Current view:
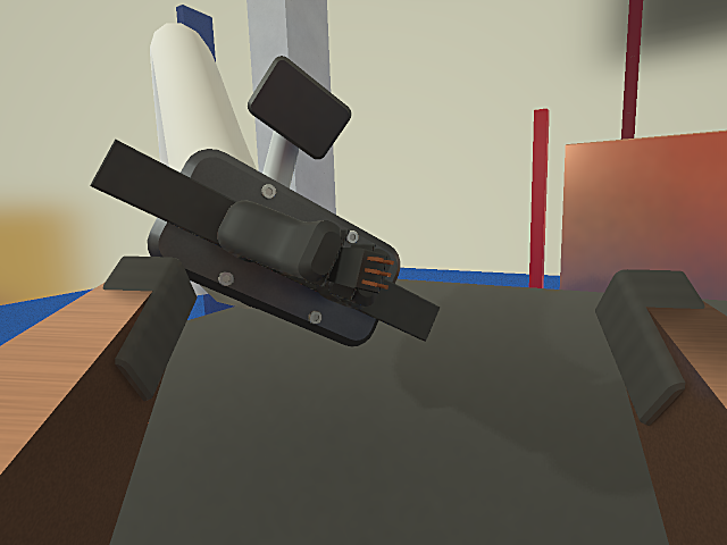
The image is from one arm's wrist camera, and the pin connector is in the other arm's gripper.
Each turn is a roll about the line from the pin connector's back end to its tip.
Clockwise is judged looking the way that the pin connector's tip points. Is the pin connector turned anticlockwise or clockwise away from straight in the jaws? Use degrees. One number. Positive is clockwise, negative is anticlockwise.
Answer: 12
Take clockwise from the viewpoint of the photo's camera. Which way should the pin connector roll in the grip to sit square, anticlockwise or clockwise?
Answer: clockwise
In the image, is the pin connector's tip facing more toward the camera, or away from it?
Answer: toward
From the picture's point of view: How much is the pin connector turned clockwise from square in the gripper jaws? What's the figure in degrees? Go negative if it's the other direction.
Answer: -12
